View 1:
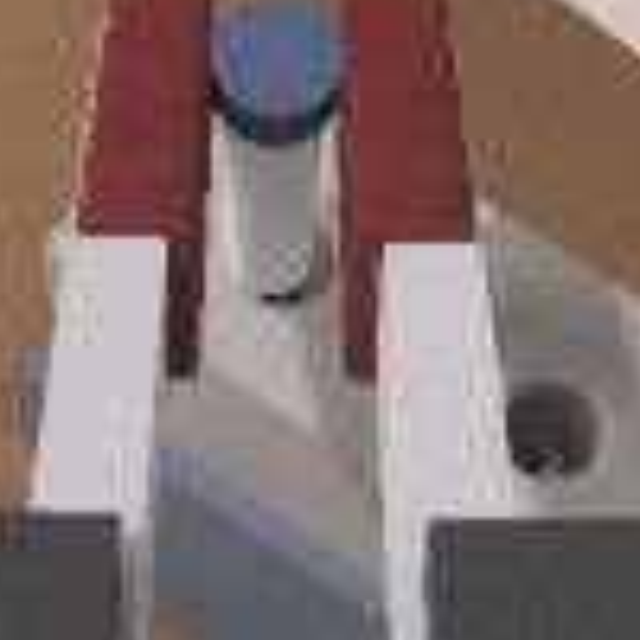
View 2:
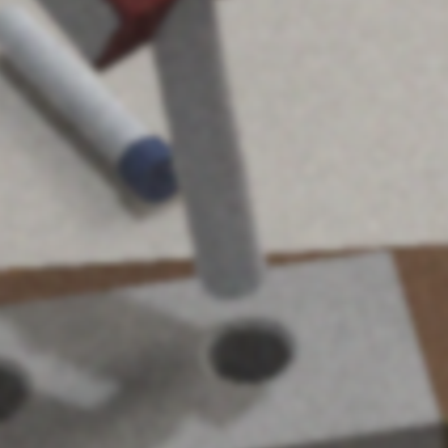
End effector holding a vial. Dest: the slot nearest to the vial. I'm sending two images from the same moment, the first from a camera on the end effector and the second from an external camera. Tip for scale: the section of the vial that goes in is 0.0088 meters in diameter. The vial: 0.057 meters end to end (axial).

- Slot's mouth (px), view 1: [286, 255]
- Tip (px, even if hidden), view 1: [268, 257]
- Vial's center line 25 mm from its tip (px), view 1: [271, 181]
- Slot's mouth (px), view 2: [248, 350]
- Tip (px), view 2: [233, 281]
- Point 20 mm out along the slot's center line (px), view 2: [239, 235]
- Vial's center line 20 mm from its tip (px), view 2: [208, 153]
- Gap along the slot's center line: 8.3 mm
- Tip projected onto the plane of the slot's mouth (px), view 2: [237, 327]
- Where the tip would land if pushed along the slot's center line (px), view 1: [267, 289]
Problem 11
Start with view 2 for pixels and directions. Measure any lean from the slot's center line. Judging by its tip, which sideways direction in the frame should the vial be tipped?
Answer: Left
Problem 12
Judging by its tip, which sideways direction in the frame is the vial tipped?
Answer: Right
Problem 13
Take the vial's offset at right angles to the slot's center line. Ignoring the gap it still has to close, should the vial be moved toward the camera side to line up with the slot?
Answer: Yes
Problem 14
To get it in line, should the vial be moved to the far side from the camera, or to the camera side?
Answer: To the camera side, 4.4 mm.
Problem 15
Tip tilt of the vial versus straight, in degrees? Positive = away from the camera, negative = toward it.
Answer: -6.0°
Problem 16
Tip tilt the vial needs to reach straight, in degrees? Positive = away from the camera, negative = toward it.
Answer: +6.0°
